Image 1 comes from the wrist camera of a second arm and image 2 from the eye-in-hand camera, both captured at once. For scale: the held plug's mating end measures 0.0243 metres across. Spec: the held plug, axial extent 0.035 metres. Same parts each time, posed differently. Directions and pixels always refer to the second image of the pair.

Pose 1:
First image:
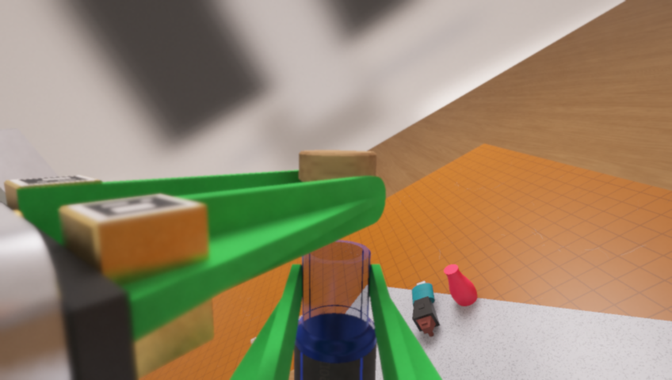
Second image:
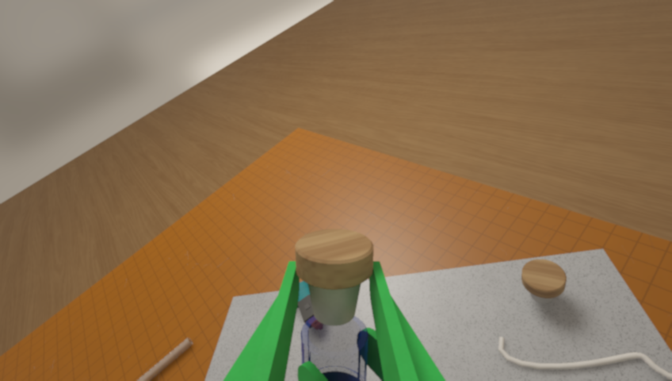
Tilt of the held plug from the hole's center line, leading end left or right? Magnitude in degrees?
0°
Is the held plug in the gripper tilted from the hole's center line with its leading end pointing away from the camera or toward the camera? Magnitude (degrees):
0°
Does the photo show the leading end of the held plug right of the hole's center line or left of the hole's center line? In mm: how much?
0.0 mm
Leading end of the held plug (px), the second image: (334, 311)
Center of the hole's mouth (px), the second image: (334, 331)
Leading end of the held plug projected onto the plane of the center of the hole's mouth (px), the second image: (334, 331)
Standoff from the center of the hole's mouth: 10.8 mm

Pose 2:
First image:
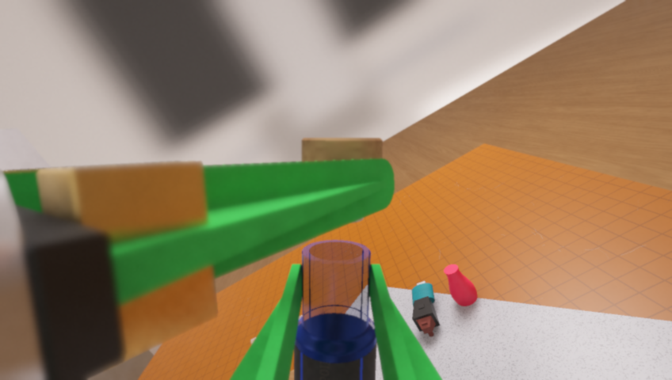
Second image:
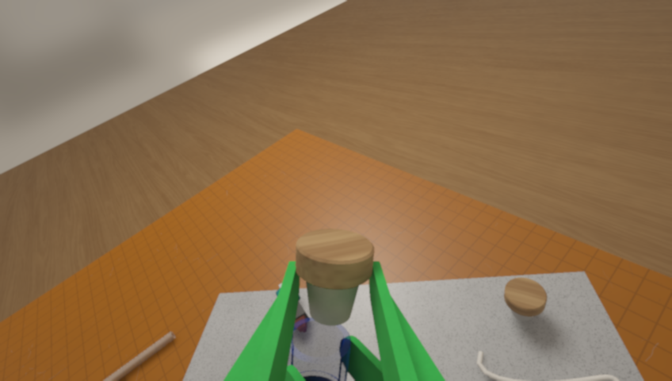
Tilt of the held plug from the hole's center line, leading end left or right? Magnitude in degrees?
0°
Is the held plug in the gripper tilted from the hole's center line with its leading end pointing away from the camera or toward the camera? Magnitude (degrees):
0°
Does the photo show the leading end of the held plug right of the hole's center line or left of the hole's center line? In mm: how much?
Right, 4.7 mm
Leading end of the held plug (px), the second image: (330, 311)
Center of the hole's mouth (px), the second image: (318, 337)
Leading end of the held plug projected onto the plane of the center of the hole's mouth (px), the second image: (327, 342)
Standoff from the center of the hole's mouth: 16.7 mm

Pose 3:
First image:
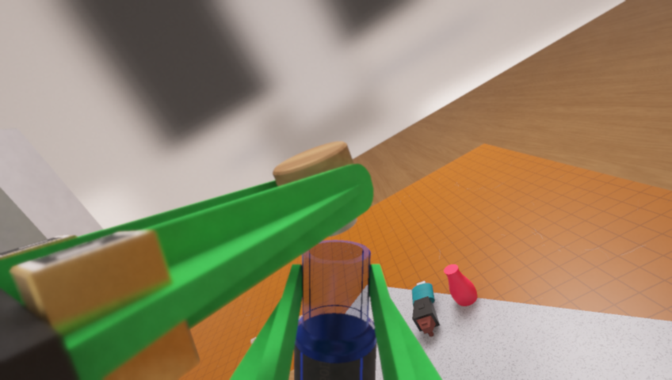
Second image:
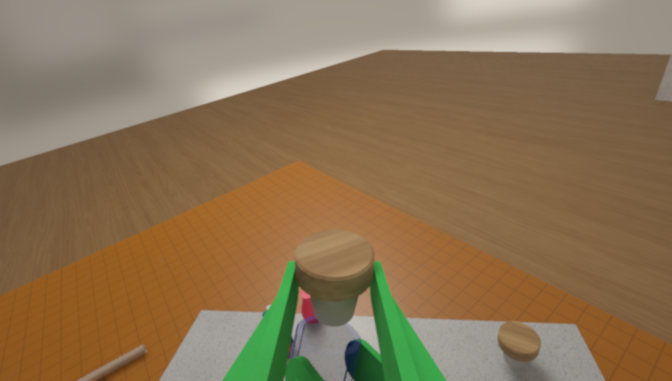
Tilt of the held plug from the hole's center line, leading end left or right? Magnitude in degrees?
Right, 9°
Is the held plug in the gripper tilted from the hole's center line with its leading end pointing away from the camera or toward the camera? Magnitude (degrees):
Away, 21°
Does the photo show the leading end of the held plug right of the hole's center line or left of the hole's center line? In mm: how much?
Left, 0.1 mm
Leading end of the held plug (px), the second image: (334, 309)
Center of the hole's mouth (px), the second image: (329, 333)
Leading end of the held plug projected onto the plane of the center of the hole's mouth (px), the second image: (329, 332)
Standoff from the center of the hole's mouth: 11.7 mm

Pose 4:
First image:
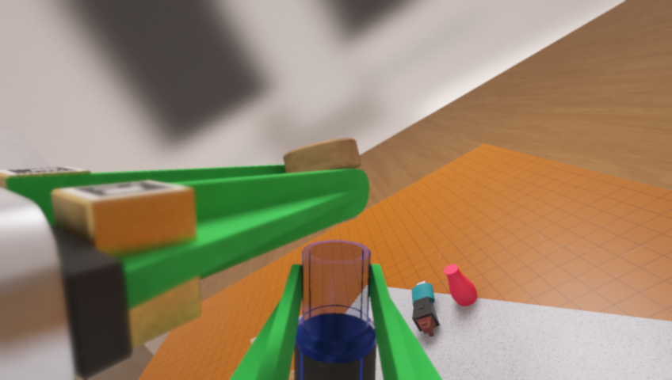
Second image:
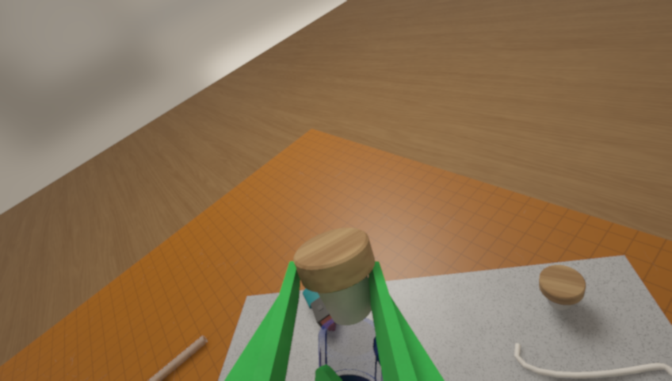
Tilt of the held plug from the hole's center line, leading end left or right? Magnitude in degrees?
Right, 17°
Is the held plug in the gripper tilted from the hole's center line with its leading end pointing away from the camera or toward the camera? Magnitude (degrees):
Away, 2°
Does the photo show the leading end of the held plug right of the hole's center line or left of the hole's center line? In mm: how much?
0.0 mm
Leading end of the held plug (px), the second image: (351, 310)
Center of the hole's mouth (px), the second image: (351, 335)
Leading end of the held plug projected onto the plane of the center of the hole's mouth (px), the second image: (351, 335)
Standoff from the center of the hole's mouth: 13.6 mm

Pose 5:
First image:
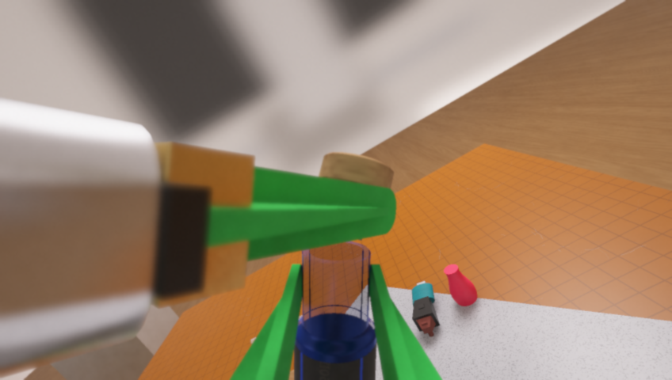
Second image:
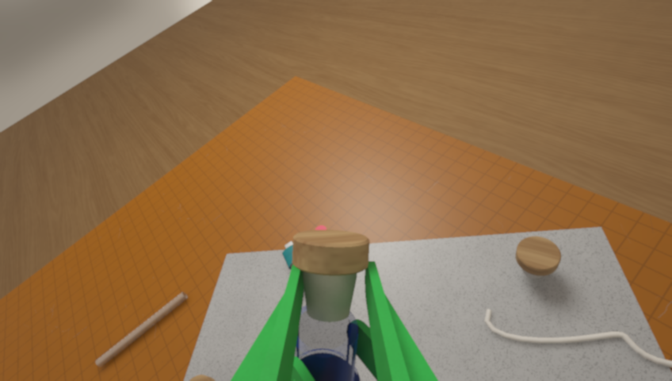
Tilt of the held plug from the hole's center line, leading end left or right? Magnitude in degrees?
0°
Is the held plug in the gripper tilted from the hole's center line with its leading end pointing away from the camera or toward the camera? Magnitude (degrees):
Toward, 22°
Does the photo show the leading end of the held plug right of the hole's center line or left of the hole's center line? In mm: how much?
Right, 1.7 mm
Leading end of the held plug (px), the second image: (328, 312)
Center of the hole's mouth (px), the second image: (323, 326)
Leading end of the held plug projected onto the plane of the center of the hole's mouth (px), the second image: (327, 323)
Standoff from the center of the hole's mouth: 7.1 mm

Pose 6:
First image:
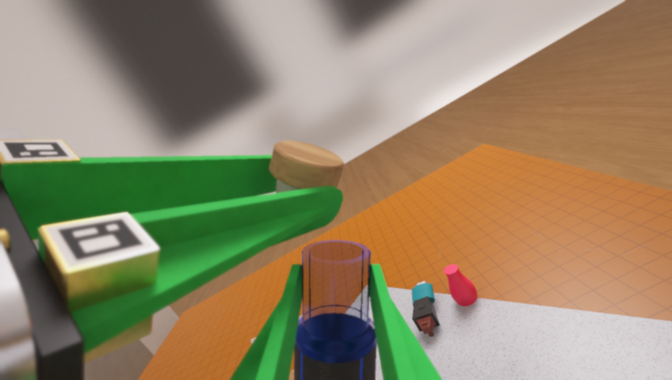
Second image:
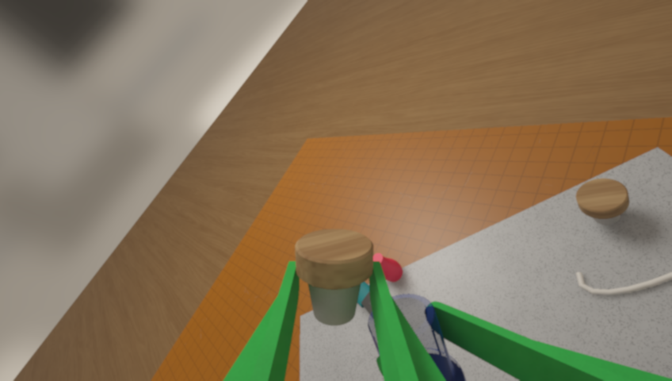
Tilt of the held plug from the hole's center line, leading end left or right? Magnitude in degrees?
Left, 20°
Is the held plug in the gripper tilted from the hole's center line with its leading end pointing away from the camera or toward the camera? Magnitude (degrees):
Away, 3°
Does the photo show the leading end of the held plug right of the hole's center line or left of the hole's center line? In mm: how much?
Left, 27.8 mm
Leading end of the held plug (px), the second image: (334, 311)
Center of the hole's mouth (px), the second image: (400, 315)
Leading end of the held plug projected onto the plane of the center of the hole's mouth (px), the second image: (342, 332)
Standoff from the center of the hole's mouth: 11.7 mm
